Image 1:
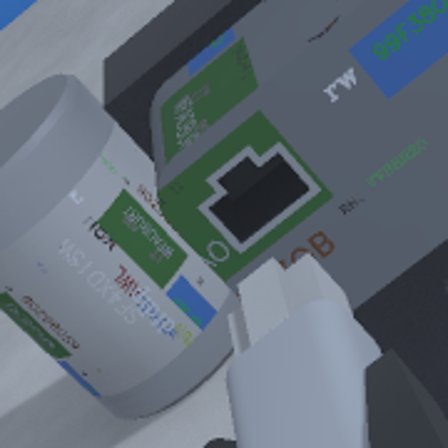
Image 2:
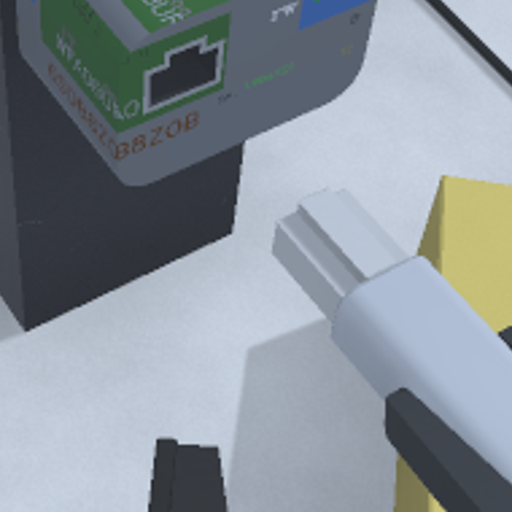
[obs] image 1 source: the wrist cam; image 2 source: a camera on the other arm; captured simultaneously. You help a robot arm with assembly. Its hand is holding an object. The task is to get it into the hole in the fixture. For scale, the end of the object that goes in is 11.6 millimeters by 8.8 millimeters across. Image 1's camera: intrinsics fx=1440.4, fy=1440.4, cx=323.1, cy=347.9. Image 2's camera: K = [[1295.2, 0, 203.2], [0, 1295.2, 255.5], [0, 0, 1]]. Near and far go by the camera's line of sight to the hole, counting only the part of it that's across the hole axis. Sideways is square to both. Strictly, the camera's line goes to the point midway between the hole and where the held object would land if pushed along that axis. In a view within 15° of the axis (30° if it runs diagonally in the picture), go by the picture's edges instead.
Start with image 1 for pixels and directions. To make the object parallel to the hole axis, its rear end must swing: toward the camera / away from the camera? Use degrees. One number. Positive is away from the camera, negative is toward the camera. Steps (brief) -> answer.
If it were straight, the object would be seen about 27° from end-on
It's seen about 27° from end-on
Its rear end leans 27 - 27 = 0°
So: 0
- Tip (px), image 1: (285, 303)
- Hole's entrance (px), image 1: (259, 198)
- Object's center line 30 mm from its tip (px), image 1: (324, 441)
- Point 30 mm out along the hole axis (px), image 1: (284, 298)
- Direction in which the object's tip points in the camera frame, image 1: [-0.14, -0.46, 0.88]
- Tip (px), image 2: (307, 219)
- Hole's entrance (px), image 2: (183, 77)
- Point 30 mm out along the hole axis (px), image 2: (301, 213)
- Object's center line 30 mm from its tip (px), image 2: (449, 379)
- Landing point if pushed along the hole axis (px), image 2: (183, 77)
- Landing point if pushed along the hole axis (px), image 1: (259, 198)
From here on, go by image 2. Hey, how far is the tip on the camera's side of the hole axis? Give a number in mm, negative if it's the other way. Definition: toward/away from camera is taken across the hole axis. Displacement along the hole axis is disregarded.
0.0
